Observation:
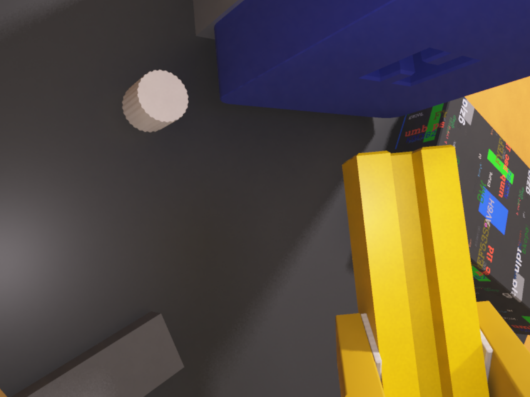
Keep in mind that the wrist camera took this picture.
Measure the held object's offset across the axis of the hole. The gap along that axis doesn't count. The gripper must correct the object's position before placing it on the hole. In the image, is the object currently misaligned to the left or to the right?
To the left
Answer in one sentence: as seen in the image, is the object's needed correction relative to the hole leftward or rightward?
Its needed correction is rightward.
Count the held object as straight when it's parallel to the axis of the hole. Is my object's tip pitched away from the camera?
No.
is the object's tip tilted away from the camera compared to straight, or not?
no
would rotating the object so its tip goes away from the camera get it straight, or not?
yes
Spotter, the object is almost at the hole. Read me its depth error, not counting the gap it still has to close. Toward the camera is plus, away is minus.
+20 mm
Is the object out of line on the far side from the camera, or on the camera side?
On the camera side, 20 mm.
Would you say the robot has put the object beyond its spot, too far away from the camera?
No
